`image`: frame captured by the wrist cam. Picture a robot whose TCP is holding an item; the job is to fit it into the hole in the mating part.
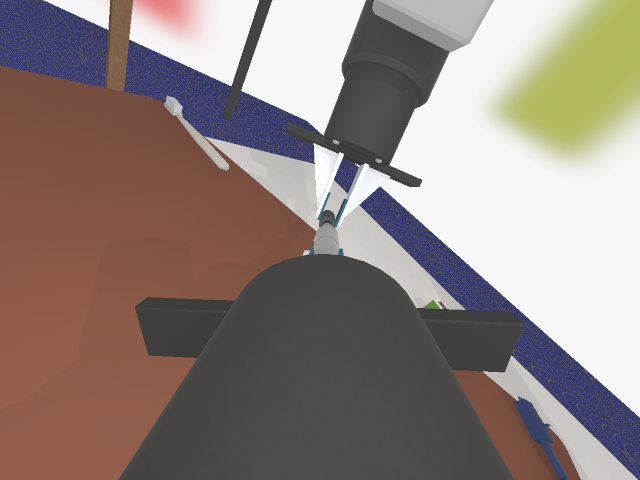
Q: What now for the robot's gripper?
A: It's lined up and straight, so slide it straight in.
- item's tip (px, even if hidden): [327, 226]
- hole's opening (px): [327, 225]
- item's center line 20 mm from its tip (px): [326, 234]
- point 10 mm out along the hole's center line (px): [327, 228]
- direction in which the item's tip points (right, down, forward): [0.04, -0.33, 0.94]
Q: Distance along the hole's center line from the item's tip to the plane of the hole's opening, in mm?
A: Unclear from this far: probably 0 to 16 mm. A closer look would settle it.
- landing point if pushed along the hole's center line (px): [327, 225]
